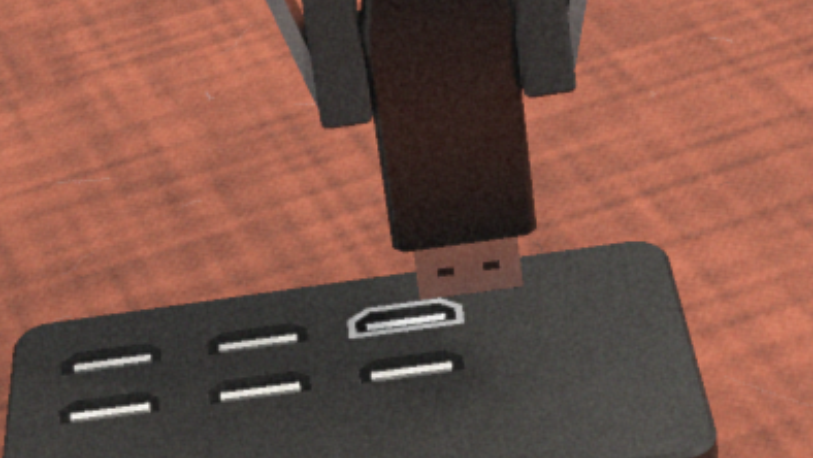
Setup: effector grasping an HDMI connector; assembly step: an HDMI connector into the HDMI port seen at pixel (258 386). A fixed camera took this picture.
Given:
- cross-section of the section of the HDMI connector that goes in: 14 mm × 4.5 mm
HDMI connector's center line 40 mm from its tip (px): (437, 28)
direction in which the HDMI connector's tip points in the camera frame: [0.17, 0.80, 0.57]
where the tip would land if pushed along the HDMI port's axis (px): (479, 355)
